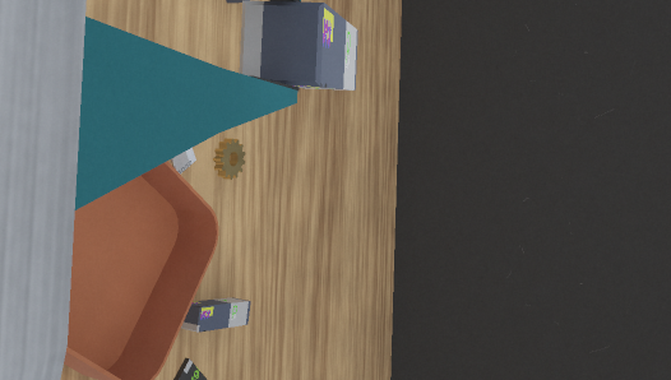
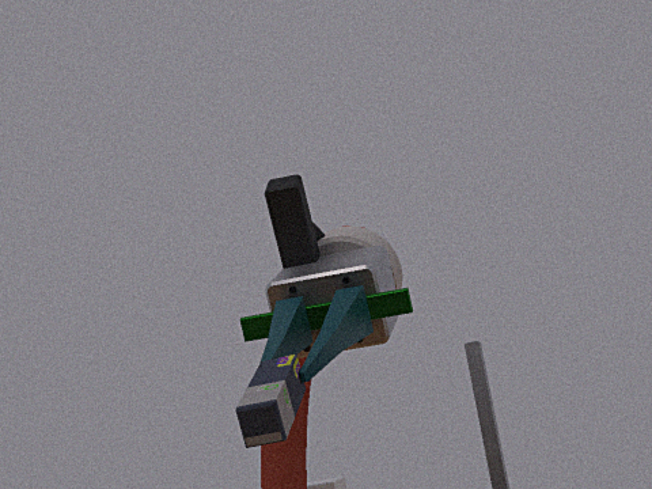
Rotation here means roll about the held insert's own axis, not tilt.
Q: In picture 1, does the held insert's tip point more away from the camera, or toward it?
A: Away

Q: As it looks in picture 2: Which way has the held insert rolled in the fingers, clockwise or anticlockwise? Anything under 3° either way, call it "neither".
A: neither
